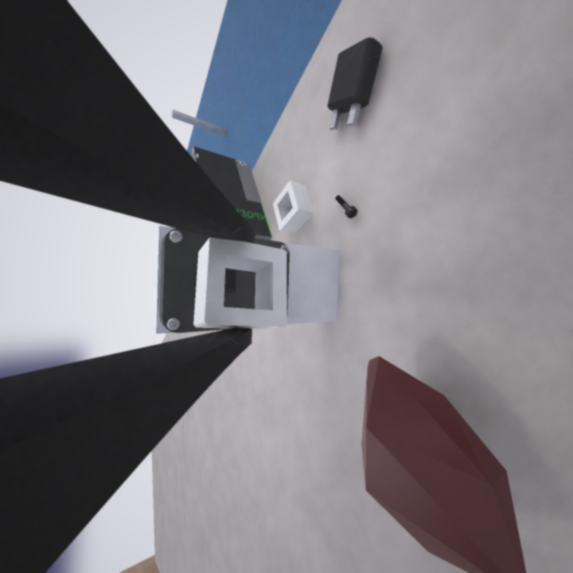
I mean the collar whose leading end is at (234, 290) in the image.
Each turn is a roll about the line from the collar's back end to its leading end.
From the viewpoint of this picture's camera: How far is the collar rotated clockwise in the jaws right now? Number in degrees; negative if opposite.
5

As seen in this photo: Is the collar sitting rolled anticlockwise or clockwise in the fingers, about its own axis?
Clockwise

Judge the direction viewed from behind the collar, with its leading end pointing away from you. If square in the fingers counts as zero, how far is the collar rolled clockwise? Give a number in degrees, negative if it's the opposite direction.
5
